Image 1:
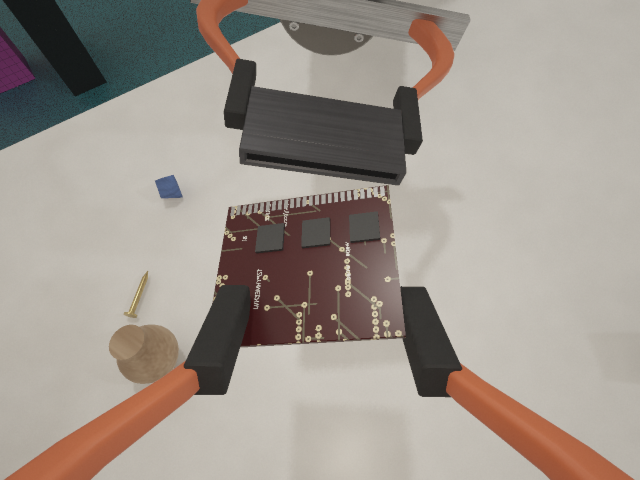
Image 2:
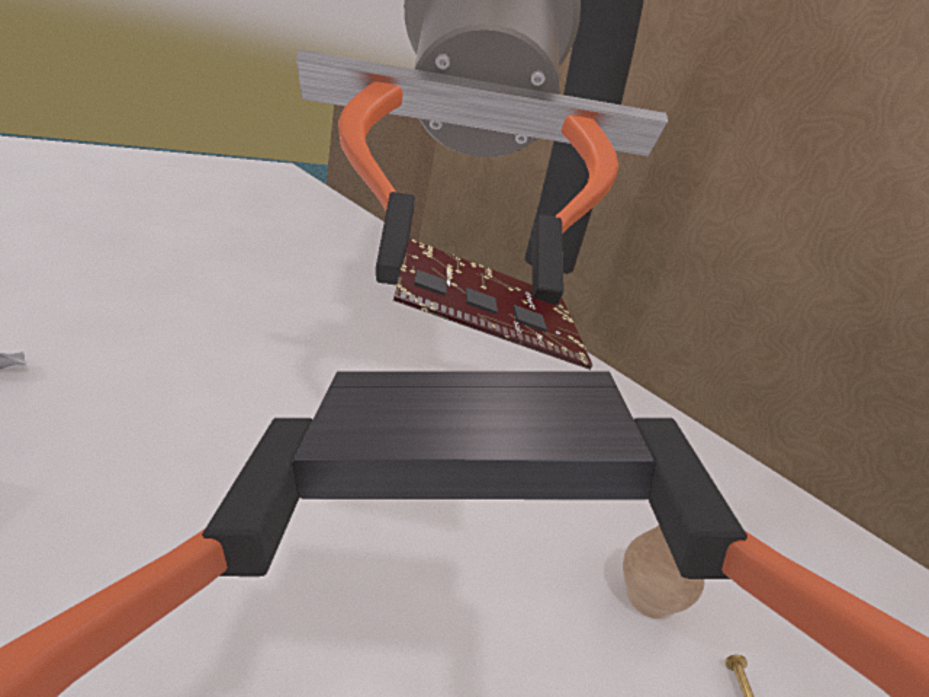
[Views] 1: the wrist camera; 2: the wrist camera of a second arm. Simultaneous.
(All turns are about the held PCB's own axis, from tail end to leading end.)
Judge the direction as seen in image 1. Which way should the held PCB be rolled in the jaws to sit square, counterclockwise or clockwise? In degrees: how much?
Clockwise, 13 degrees
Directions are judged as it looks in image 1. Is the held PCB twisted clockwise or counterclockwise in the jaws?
Counterclockwise
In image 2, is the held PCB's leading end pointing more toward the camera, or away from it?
Toward
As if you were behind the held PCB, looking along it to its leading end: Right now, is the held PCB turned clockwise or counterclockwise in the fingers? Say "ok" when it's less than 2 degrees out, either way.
Counterclockwise
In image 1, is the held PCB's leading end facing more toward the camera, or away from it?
Away
